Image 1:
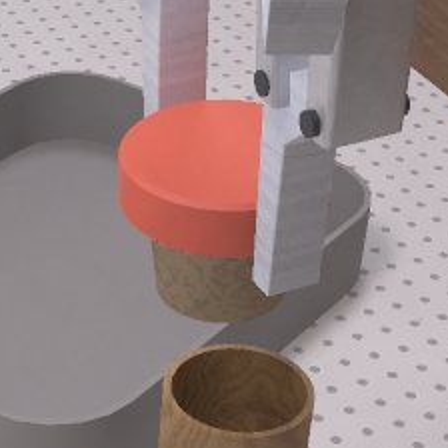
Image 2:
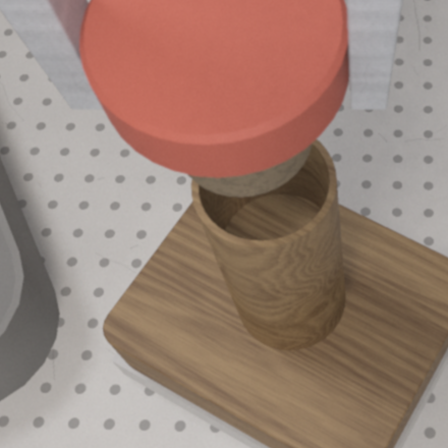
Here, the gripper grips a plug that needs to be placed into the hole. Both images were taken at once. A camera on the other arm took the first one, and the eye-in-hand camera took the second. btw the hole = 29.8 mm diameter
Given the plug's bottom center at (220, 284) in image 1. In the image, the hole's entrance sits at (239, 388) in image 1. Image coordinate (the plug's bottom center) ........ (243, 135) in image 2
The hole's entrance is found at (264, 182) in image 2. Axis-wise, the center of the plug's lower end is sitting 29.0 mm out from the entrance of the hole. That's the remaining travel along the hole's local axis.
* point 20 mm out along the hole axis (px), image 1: (247, 313)
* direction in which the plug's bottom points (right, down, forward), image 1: [-0.01, 0.79, 0.61]
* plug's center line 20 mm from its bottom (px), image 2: (226, 70)
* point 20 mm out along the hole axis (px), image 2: (252, 130)
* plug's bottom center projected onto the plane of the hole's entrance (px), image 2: (263, 210)
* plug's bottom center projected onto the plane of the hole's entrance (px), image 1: (209, 397)

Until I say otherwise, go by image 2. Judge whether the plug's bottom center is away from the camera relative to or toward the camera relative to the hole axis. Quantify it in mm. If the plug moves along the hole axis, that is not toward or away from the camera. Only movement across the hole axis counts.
toward, 7.1 mm

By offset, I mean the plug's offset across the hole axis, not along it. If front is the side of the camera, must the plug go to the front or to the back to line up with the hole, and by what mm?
To the back, 7.1 mm.

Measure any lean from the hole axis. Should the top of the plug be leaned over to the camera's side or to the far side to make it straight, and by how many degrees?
To the far side, 3 degrees.

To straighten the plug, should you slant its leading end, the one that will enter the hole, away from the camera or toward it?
toward

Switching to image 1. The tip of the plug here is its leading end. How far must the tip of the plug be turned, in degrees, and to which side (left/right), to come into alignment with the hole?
2 degrees, left
